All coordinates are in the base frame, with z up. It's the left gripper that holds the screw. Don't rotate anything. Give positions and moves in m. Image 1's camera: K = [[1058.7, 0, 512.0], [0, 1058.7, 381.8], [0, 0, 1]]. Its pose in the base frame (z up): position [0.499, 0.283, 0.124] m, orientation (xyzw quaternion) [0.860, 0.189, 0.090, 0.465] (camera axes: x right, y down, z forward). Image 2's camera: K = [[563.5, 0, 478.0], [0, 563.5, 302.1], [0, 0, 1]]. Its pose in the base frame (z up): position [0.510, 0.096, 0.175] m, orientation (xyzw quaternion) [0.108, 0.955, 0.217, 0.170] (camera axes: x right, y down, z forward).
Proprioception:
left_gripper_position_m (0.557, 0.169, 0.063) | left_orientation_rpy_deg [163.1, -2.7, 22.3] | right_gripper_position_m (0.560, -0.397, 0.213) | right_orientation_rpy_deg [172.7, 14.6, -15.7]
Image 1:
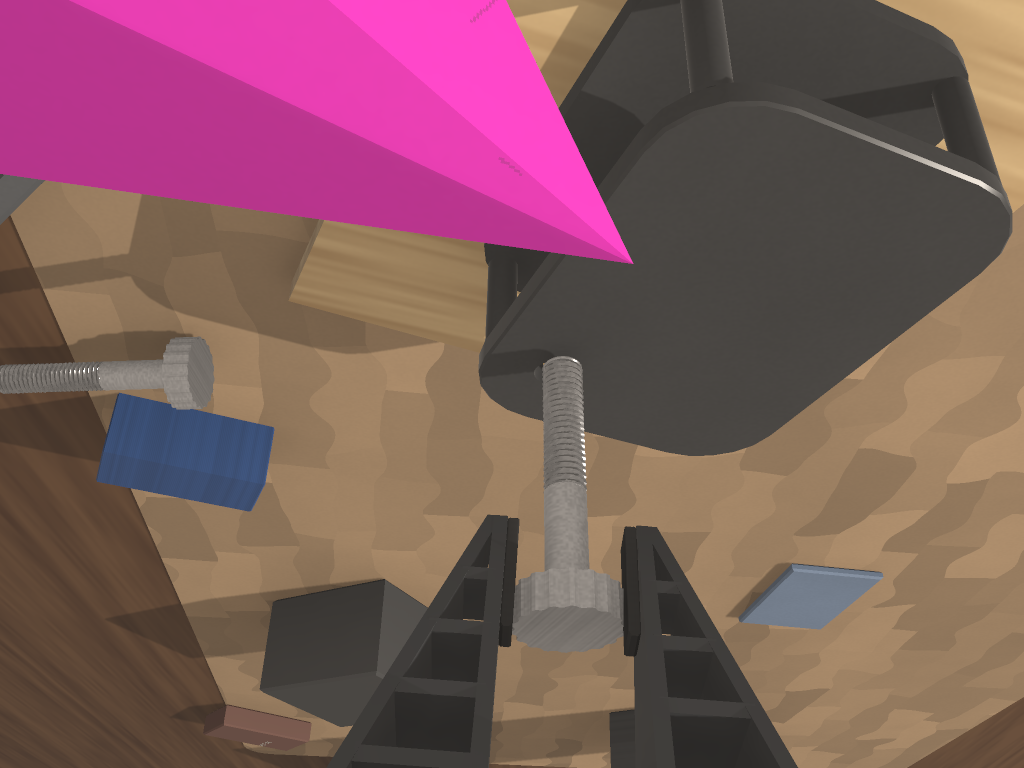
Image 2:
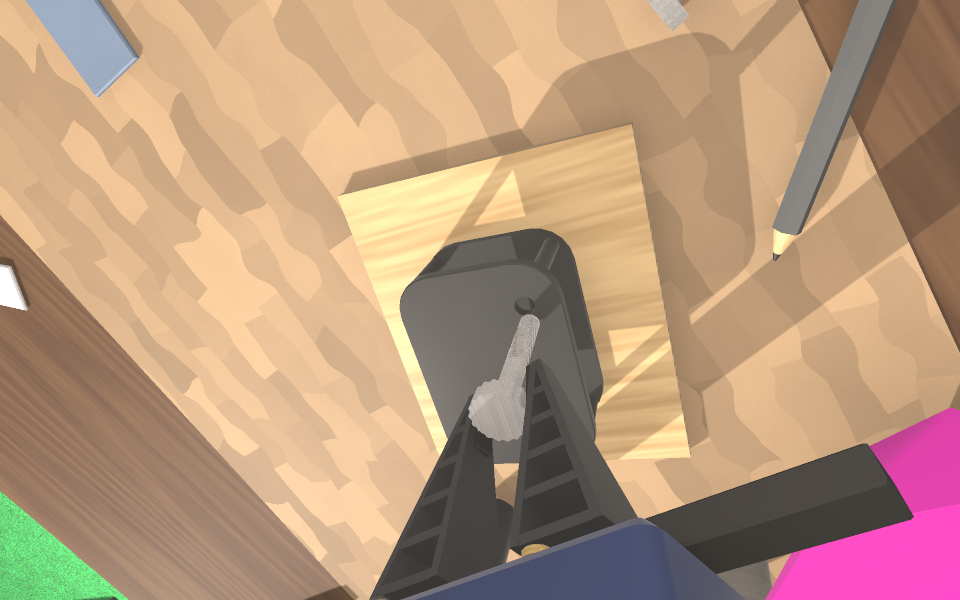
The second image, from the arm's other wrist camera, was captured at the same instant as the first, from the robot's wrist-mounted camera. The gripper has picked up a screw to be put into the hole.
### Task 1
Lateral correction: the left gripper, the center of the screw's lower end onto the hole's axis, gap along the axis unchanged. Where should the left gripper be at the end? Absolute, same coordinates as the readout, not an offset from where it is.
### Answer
(0.558, 0.164, 0.063)

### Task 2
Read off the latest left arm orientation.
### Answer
[163.1, -2.7, 22.3]
